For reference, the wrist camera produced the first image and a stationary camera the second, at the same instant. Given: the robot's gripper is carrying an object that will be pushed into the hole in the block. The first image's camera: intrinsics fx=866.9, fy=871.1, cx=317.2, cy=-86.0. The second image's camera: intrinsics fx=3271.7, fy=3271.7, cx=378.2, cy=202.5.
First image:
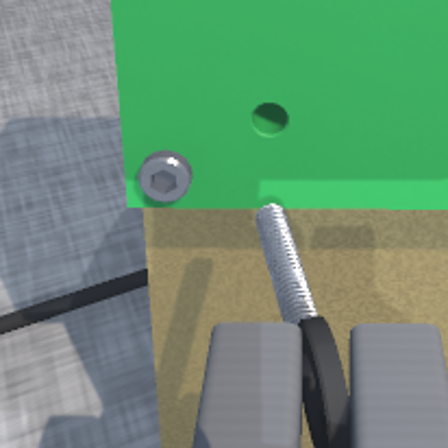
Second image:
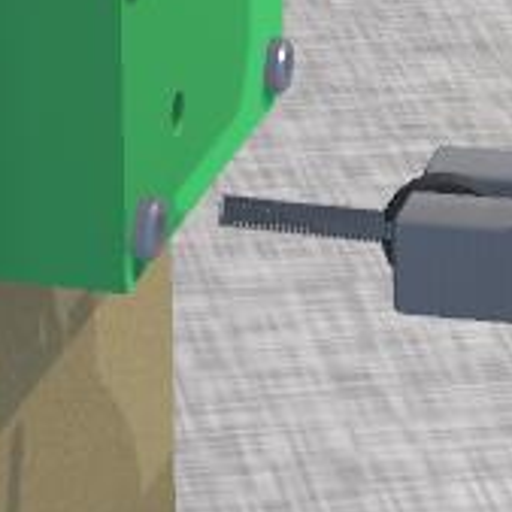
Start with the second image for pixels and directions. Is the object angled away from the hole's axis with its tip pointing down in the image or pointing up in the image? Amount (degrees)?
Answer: Up, 0.3 degrees
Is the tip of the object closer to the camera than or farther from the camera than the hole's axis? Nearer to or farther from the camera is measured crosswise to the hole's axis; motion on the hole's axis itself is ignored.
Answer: Farther
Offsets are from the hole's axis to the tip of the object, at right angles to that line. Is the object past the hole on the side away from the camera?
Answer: Yes
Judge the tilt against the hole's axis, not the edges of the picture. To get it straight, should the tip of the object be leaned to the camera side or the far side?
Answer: Lean it 17.3° to the far side.
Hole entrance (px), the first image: [269, 120]
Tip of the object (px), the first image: [269, 215]
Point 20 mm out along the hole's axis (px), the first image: [257, 222]
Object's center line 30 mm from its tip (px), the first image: [336, 438]
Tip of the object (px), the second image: [220, 209]
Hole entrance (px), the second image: [178, 114]
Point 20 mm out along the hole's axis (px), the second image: [355, 131]
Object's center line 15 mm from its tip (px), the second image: [354, 223]
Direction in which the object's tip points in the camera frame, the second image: [-0.99, -0.11, -0.08]
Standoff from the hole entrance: 0.5 cm
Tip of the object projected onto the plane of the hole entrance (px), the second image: [179, 204]
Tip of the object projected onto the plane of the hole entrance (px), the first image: [272, 192]
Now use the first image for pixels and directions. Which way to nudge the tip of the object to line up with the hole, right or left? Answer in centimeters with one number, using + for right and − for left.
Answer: -0.1
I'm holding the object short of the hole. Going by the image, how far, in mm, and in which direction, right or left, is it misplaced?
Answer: 1 mm, right
